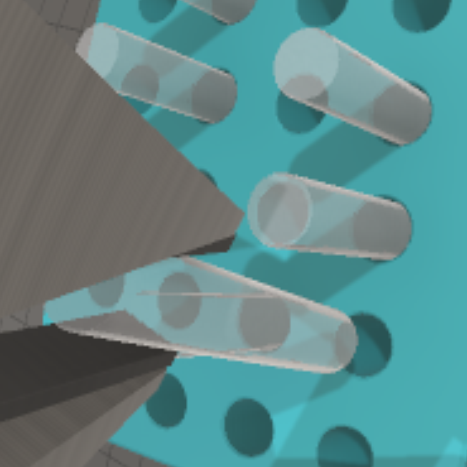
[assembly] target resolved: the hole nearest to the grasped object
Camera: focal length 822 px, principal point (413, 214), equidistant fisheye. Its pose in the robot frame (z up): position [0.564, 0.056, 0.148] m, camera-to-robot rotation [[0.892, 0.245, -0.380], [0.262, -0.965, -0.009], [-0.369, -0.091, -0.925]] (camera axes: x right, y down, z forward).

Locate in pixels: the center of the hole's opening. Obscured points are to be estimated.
(361, 345)

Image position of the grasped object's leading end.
(328, 341)

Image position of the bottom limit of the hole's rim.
(365, 376)

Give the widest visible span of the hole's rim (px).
63

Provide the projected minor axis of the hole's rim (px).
57

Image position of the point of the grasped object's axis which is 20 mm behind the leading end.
(260, 324)

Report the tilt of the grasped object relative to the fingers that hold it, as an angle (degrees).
13.9

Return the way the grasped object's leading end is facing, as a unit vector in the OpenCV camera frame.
[0.27, 0.23, 0.93]

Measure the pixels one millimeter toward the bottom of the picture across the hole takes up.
6.9

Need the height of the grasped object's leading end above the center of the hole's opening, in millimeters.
11.7

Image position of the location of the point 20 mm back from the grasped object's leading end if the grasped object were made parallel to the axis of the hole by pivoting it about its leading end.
(244, 349)

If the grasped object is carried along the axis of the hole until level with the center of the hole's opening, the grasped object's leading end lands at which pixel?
(366, 337)

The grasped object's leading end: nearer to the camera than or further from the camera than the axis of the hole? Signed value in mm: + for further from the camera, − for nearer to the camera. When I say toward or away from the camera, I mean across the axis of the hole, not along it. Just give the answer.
-1.0

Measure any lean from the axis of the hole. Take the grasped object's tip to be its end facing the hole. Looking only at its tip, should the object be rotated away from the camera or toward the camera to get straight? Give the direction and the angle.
Toward the camera, 6.7°

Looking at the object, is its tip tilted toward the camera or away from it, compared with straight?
away

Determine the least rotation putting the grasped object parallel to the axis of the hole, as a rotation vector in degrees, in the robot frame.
[9, -3, 0]

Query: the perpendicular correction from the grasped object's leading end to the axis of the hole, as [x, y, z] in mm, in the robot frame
[-0.5, -1.4, 0.0]

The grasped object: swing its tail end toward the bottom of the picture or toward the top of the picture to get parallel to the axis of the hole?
down

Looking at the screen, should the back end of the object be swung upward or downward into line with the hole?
downward
